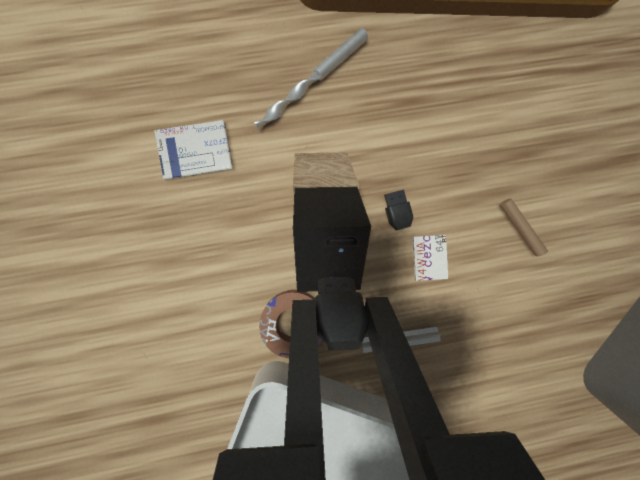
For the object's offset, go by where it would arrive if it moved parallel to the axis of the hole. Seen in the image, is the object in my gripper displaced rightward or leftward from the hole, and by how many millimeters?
Leftward, 5.2 mm
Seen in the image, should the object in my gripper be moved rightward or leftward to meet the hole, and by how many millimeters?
Rightward, 5.2 mm
